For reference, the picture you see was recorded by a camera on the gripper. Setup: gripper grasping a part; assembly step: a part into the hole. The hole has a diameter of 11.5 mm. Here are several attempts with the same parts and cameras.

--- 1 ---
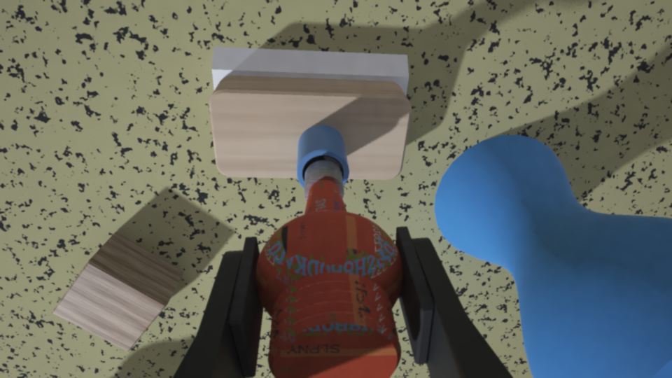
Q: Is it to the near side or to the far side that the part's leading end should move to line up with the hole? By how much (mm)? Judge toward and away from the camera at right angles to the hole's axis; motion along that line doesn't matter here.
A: 0.0 mm

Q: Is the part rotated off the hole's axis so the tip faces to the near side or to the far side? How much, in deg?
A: 0 deg
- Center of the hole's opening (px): (323, 173)
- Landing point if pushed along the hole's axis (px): (323, 173)
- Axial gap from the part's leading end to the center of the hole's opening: 1.3 mm

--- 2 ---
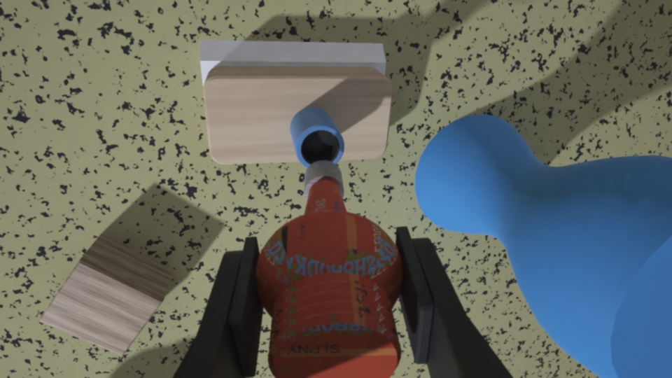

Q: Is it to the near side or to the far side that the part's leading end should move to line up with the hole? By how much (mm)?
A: Near side, 3.4 mm

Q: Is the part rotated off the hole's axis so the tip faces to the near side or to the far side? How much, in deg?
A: Near side, 1 deg
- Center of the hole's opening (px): (320, 148)
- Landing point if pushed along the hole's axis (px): (317, 160)
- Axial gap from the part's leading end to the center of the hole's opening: 11.4 mm

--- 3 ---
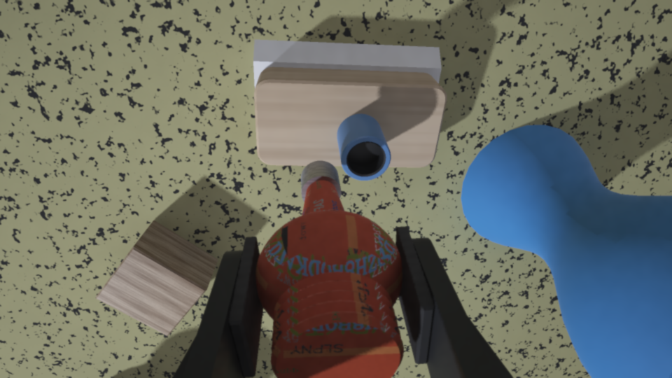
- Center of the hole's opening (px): (366, 159)
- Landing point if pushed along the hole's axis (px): (318, 164)
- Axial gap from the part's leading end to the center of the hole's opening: 7.5 mm

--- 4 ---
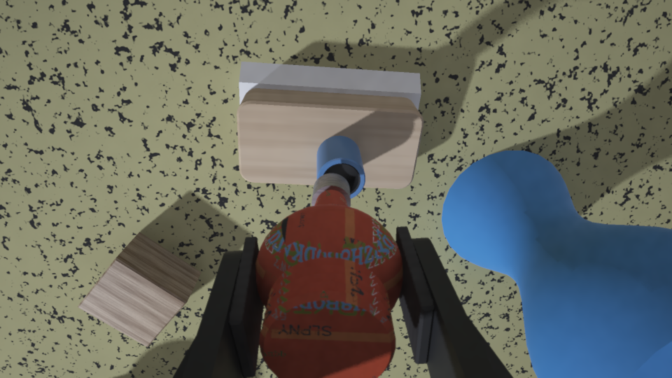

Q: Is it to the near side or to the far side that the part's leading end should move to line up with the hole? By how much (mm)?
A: Far side, 2.0 mm

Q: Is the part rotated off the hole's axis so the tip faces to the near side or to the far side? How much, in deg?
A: Far side, 6 deg
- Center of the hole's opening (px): (341, 180)
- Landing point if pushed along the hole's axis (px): (330, 176)
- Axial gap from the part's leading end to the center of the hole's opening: 8.6 mm

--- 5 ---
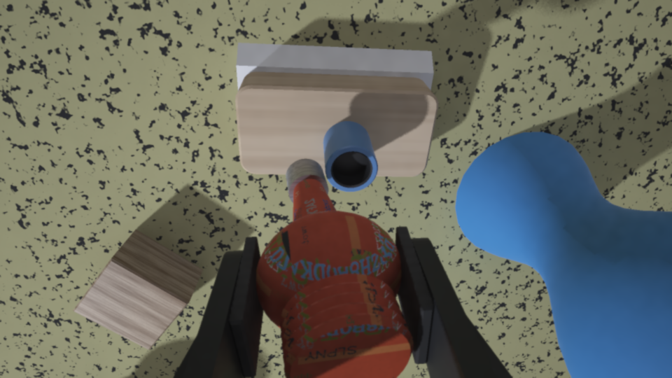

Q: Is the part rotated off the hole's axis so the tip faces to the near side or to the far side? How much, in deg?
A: Near side, 2 deg
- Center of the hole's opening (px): (351, 170)
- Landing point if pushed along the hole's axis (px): (304, 172)
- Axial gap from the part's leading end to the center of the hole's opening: 0.9 mm

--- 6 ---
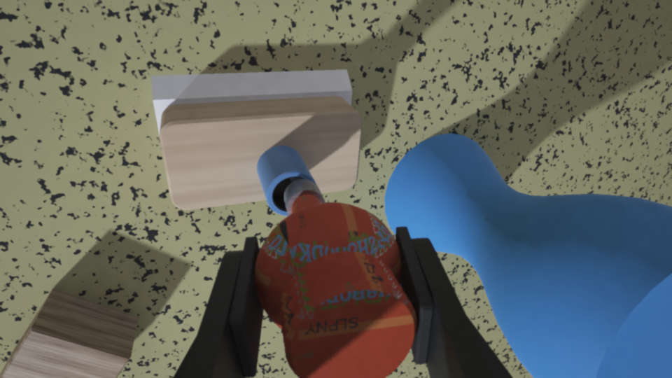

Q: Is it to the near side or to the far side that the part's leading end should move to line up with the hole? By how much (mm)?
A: Near side, 0.9 mm

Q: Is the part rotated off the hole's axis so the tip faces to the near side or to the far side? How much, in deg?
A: Far side, 10 deg
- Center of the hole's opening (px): (292, 194)
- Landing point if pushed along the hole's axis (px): (301, 193)
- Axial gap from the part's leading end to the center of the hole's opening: 1.1 mm
